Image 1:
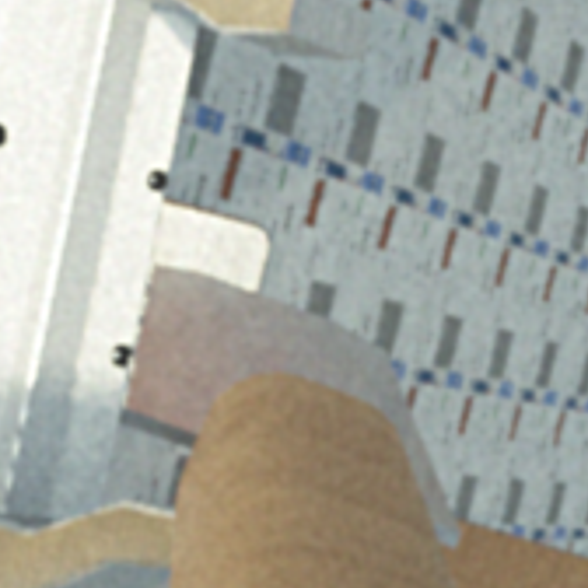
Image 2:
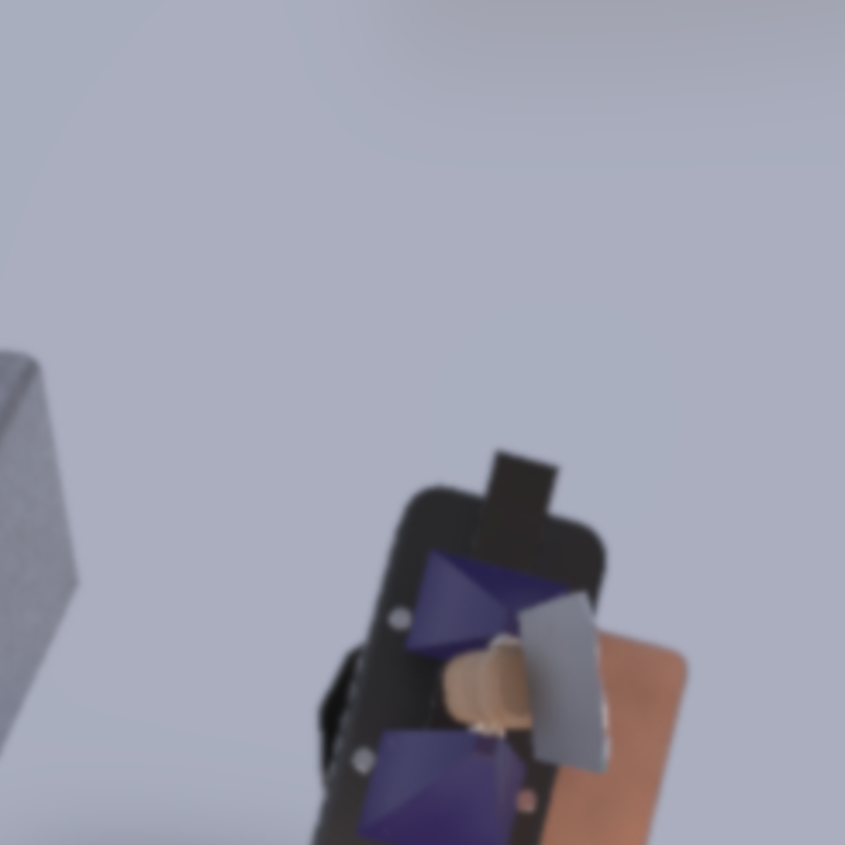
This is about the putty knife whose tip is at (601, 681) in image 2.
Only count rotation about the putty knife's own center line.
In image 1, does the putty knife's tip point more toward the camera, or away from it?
Away
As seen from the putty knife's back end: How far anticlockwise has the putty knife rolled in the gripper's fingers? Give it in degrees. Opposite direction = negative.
-21
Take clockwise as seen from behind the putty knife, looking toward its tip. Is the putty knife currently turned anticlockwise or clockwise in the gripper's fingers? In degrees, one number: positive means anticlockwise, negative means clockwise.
-21
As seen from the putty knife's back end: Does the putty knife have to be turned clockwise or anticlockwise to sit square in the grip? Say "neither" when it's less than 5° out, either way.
Anticlockwise
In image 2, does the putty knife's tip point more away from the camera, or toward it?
Toward
